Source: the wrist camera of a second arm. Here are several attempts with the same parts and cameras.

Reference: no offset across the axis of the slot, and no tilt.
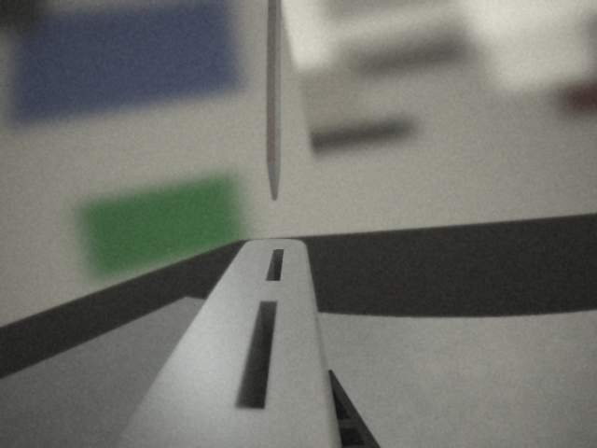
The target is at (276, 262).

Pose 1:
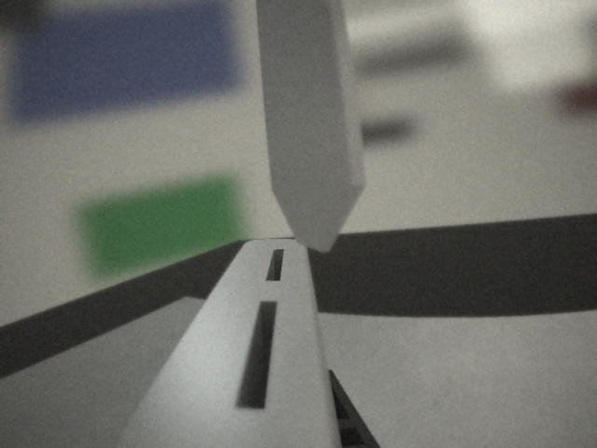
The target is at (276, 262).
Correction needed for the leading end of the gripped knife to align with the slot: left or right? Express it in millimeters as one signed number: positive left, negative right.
+6.1
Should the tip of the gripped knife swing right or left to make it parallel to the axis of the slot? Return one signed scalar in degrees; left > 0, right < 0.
+5
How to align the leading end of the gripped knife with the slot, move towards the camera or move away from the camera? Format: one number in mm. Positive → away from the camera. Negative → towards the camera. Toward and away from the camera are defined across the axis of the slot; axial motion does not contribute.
+28.8
